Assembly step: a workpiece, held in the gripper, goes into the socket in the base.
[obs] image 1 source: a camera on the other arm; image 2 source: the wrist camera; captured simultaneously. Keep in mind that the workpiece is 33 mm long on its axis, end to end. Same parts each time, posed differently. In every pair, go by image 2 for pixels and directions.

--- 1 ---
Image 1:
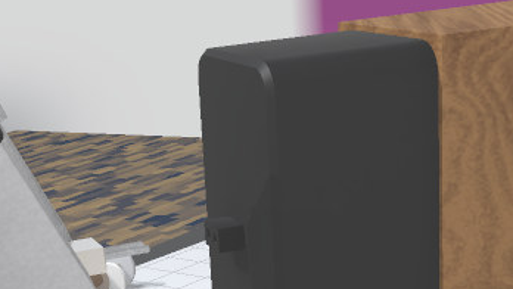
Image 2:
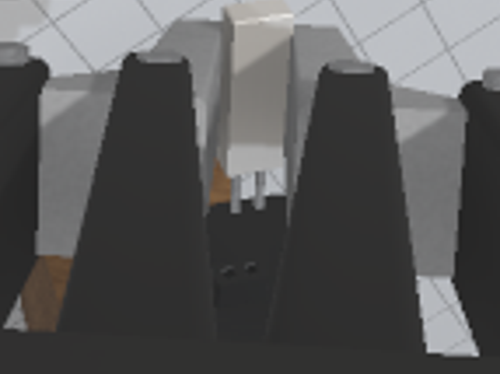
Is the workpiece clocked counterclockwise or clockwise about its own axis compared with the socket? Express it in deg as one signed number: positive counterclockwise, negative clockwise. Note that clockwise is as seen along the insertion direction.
+1
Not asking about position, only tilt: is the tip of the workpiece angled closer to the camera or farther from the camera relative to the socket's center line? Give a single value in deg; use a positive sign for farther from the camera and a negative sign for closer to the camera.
0
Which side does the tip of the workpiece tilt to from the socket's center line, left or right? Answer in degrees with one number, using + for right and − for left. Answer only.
+2
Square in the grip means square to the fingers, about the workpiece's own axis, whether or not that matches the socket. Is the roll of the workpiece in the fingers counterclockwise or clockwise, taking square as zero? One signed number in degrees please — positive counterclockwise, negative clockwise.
+21
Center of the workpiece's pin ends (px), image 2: (246, 208)

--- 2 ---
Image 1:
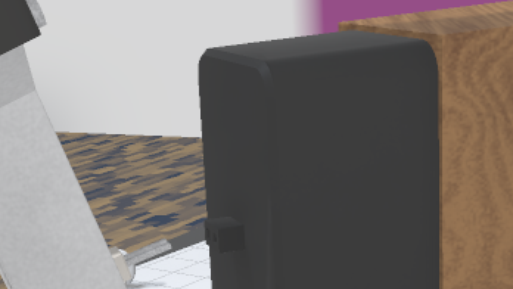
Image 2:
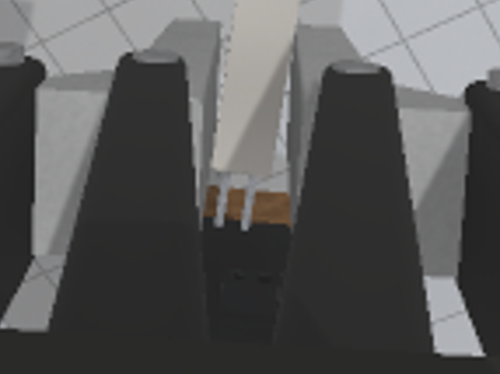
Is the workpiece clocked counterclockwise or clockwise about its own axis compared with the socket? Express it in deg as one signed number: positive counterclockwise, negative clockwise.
+4
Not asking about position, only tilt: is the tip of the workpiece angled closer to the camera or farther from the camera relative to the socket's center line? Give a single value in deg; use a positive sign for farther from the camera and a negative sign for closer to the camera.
-16
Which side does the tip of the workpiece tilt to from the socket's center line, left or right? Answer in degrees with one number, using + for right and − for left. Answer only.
-6
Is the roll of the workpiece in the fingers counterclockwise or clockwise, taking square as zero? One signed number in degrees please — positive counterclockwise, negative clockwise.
+1
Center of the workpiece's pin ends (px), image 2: (231, 226)
